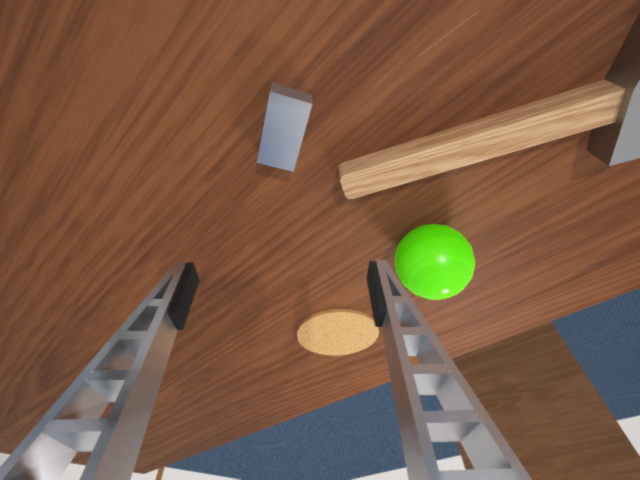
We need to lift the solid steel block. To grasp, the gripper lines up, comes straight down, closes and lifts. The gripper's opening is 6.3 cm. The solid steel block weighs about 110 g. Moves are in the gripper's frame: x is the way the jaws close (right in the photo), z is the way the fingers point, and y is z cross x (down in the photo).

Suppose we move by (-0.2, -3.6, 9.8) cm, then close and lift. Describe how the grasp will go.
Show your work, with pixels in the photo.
Open fingertips: (225, 82) and (346, 84)
Their height above the table: 0.8 cm
Way in: clear.
The fingers overlap it by 0.7 cm from their tips.
They only catch its edge, so the first finger pushes it aside.
Answer: A finger catches its edge, and pushes it aside.

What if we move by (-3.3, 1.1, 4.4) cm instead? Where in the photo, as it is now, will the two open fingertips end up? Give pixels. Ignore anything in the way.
(157, 219) and (286, 218)

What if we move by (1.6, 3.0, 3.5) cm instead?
(259, 257) and (381, 256)

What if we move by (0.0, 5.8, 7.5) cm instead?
(247, 243) and (341, 243)

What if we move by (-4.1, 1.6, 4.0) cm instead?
(141, 231) and (270, 231)

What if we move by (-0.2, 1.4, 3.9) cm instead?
(220, 229) and (348, 229)

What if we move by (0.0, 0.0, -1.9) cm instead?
(181, 314) and (375, 312)

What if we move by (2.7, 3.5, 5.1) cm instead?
(284, 243) and (395, 242)

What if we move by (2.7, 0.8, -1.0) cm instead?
(271, 304) and (441, 302)
